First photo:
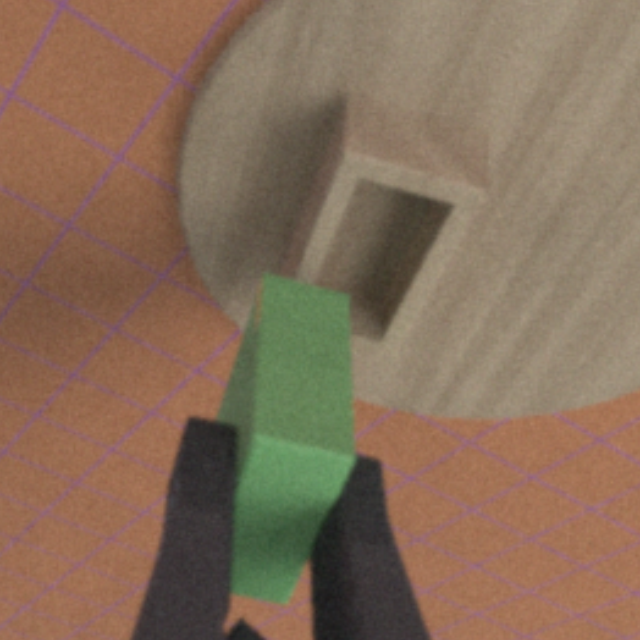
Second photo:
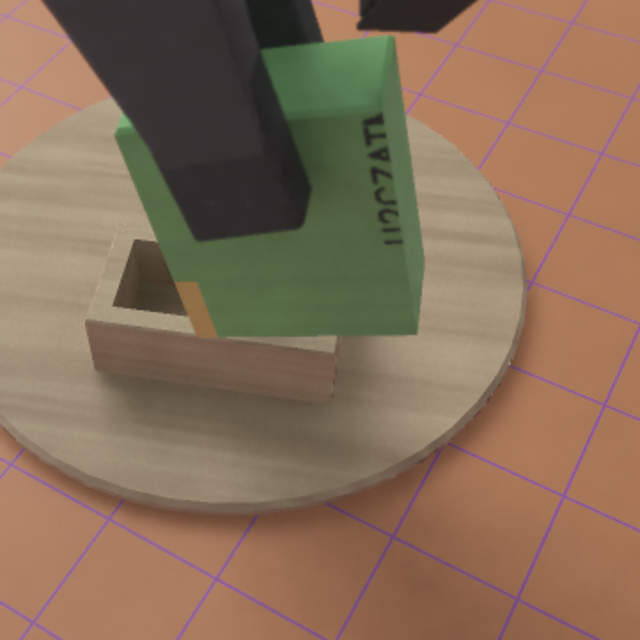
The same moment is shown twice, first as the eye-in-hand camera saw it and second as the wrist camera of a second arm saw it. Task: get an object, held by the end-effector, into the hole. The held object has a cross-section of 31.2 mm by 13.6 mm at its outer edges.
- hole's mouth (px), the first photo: (370, 266)
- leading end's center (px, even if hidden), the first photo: (278, 359)
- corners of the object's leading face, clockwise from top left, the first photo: (265, 274), (344, 294), (288, 434), (218, 418)
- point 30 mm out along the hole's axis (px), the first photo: (359, 418)
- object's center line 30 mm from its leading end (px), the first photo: (272, 488)
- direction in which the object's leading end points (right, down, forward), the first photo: [0.03, -0.70, 0.72]
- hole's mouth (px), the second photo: (221, 284)
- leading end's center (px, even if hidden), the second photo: (310, 302)
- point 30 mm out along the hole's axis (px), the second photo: (215, 138)
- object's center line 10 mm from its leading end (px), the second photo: (297, 253)
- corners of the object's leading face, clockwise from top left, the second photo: (219, 274), (421, 267), (413, 334), (202, 337)
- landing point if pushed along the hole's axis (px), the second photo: (307, 346)
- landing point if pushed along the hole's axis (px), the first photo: (284, 312)
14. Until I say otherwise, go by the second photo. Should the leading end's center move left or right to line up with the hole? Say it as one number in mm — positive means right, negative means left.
-13.6
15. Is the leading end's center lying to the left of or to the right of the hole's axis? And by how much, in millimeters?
right, 13.6 mm
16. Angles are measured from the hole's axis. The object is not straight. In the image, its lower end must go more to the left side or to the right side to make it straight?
left
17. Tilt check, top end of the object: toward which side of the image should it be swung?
Right
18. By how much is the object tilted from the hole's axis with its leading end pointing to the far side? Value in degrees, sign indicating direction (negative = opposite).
-3
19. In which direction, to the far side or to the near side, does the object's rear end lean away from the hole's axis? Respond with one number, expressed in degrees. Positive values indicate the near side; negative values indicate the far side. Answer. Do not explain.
-3
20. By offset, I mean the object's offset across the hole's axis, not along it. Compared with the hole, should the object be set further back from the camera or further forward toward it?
Further back
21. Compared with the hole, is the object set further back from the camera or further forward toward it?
Further forward
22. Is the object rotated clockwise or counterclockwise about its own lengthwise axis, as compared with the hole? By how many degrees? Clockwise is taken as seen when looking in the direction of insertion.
0°
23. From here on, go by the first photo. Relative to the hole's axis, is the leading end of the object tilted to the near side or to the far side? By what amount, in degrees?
far side, 13°
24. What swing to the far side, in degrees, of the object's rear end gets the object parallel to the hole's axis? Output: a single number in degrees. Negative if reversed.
13
